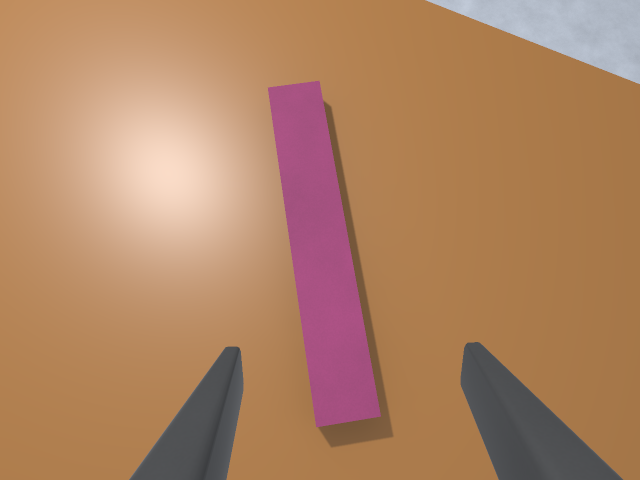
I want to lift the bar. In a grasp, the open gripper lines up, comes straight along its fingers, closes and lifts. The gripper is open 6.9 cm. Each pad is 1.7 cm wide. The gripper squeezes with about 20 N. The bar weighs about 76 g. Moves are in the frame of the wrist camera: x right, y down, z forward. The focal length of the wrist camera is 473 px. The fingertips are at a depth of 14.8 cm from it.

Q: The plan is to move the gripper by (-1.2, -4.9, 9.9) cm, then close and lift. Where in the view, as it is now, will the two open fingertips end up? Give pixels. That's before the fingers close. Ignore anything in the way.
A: (250, 222) and (382, 220)

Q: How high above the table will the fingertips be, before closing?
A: 1.1 cm

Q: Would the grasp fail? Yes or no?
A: No
